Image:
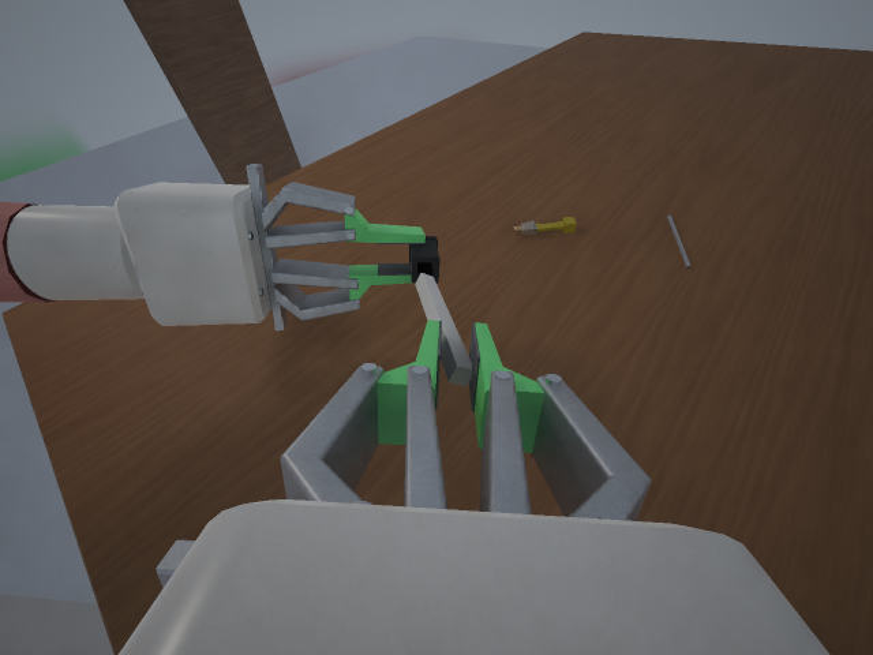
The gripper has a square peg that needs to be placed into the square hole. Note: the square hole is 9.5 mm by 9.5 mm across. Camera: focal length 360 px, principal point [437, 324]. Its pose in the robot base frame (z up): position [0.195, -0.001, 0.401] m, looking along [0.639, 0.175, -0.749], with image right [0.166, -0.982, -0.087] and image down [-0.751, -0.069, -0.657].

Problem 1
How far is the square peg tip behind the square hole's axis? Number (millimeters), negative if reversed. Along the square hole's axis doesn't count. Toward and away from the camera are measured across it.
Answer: 1.0

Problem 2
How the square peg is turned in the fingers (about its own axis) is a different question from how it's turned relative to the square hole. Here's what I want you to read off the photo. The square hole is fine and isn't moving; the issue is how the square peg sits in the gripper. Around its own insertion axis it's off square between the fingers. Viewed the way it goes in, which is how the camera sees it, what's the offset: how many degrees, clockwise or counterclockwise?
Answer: 24 degrees clockwise

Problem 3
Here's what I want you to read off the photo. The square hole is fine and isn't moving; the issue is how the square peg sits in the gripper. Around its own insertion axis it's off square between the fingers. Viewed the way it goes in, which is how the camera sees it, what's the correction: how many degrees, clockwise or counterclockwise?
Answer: 24 degrees counterclockwise

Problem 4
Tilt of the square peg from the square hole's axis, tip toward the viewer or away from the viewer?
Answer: Toward

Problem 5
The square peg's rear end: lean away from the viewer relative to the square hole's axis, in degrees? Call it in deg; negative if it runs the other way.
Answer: 7

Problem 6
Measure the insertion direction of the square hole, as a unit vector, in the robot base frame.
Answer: [0.90, 0.25, -0.35]

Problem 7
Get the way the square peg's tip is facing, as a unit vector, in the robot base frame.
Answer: [0.90, 0.38, -0.23]

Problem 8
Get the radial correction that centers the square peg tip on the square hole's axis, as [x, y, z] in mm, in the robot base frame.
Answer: [0.7, -1.2, 0.9]

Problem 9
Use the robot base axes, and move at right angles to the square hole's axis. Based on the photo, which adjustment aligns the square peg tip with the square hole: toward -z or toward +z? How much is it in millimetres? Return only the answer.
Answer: +z, 0.9 mm

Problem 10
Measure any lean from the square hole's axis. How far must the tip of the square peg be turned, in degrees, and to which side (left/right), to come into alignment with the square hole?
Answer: 8 degrees, right

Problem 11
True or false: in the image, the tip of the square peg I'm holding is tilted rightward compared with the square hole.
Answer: False

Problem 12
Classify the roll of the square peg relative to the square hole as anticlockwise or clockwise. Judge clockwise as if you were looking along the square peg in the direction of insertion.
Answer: Clockwise

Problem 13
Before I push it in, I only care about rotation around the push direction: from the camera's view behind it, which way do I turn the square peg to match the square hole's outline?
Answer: Counterclockwise

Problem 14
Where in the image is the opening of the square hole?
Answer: [425, 270]

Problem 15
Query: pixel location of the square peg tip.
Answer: [424, 281]

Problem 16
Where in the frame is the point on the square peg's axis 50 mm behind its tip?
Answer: [444, 330]

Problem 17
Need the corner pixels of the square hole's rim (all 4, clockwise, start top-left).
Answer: [417, 262], [433, 263], [433, 278], [417, 277]

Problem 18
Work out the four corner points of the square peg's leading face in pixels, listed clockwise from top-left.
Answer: [420, 272], [434, 277], [427, 289], [414, 284]

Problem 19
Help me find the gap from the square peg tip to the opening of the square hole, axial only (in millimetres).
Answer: 14.7 mm

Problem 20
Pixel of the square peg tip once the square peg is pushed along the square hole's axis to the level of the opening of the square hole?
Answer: [423, 272]

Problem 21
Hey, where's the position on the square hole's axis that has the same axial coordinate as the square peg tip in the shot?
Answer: [426, 279]

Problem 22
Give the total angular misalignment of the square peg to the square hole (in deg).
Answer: 10 deg
